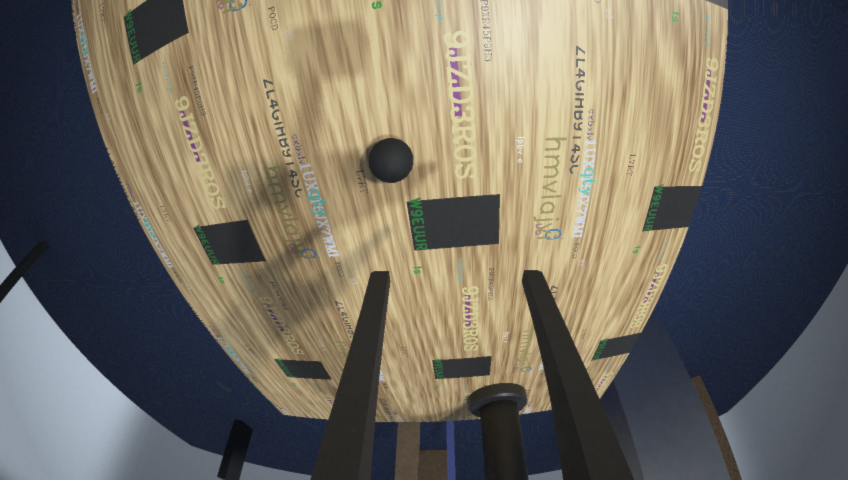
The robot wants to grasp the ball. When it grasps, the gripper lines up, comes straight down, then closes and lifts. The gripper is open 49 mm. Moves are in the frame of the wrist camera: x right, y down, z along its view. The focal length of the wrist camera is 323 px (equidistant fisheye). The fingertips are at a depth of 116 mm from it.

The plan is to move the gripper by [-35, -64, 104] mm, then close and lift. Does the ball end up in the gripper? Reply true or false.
true

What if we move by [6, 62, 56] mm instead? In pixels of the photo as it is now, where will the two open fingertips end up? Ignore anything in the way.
[412, 372] and [497, 370]

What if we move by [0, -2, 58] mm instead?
[401, 260] and [491, 260]
